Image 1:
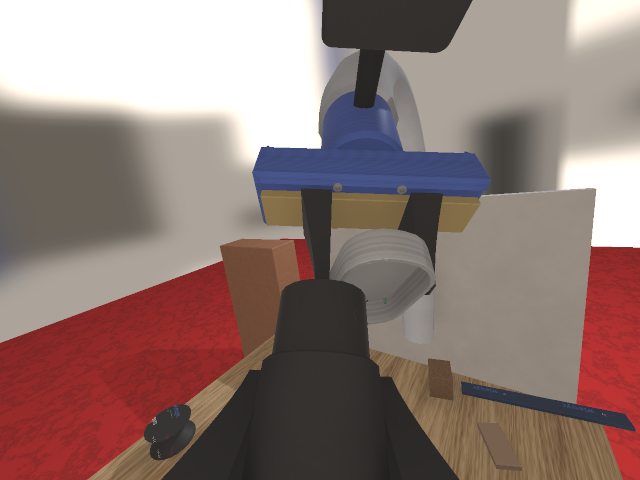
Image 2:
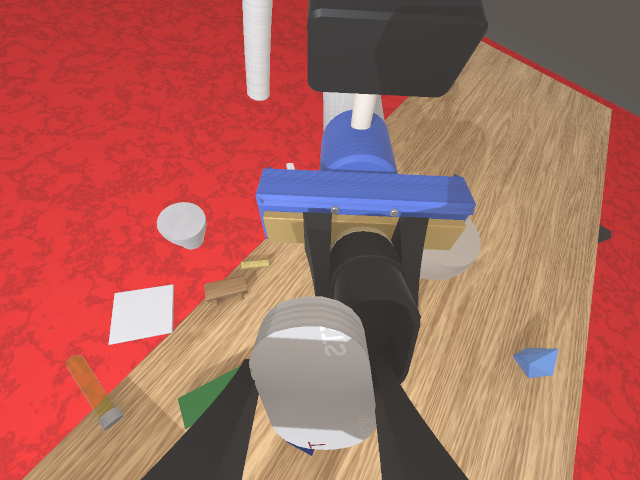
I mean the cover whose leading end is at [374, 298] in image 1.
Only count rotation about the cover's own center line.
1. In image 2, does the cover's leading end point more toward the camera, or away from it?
Away

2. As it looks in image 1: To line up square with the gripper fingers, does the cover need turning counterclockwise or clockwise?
Counterclockwise

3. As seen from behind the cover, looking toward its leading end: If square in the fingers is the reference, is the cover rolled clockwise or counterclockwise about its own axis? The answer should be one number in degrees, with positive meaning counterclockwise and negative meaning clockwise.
12
